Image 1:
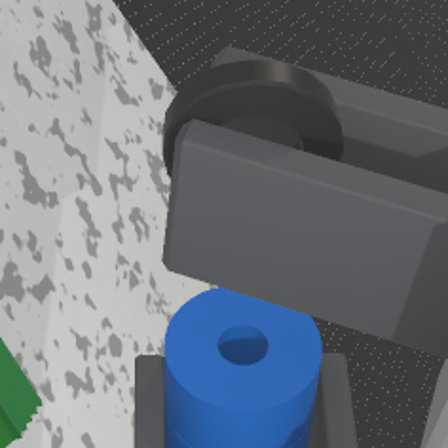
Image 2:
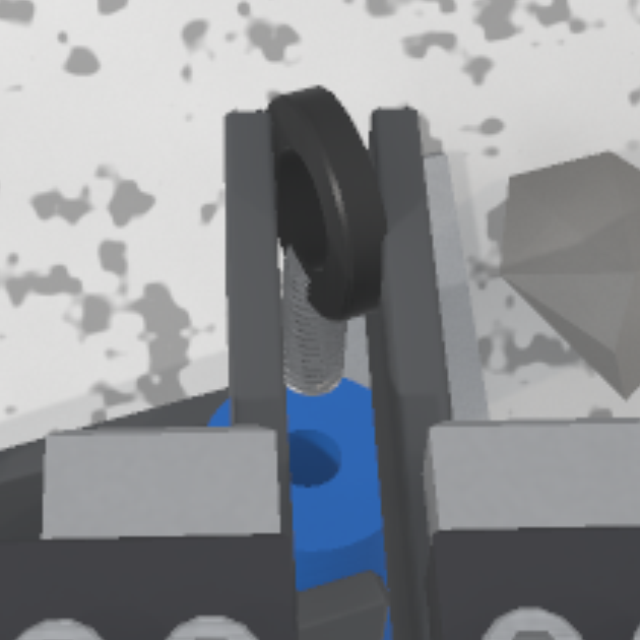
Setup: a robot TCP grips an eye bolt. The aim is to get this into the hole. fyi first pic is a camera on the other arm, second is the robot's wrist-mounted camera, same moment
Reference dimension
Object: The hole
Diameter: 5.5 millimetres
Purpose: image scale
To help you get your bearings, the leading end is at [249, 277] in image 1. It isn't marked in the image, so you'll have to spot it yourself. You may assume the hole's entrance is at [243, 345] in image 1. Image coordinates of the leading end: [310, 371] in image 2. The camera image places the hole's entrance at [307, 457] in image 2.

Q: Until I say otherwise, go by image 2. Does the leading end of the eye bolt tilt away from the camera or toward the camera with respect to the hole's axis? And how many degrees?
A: Toward, 3°
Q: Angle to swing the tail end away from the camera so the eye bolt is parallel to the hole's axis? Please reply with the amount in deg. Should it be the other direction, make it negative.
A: -3
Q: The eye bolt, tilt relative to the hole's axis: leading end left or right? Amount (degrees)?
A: Left, 1°
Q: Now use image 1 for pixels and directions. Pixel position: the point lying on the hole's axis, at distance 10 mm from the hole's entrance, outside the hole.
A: [247, 285]
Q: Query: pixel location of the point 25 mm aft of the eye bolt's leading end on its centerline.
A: [253, 79]
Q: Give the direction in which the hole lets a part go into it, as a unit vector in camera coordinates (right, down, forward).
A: [0.00, 0.62, 0.78]
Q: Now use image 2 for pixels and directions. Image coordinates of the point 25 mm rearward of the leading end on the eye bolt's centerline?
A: [327, 129]
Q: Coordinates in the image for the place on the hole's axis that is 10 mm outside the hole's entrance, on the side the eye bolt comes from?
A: [310, 380]
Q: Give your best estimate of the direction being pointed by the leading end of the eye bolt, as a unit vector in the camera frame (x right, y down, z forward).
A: [-0.01, 0.75, 0.66]
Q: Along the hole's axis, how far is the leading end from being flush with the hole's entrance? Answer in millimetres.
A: 11 mm
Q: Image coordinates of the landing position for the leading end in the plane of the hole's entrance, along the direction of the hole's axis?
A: [307, 459]
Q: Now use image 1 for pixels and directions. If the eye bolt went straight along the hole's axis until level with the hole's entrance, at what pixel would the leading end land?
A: [244, 345]
